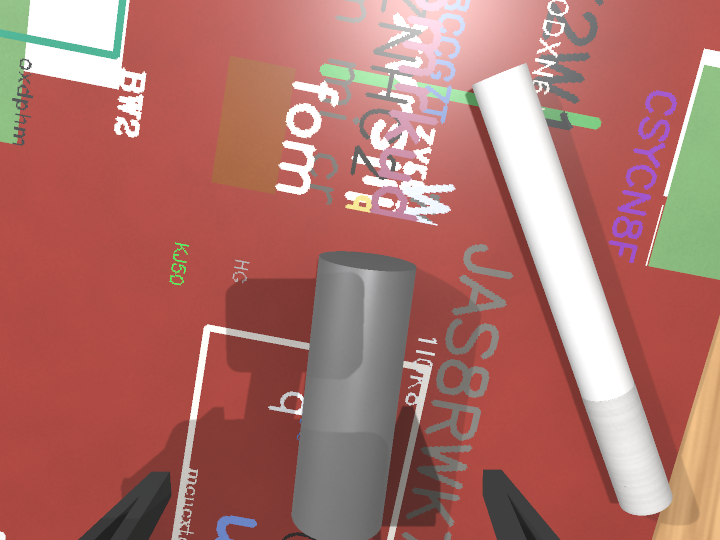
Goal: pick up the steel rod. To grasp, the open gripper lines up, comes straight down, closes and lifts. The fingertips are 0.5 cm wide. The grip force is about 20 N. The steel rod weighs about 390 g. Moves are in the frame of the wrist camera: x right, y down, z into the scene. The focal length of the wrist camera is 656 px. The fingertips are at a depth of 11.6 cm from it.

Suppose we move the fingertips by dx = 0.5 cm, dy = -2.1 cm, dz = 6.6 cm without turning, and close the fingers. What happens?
It slips out of the fingers as they lift.
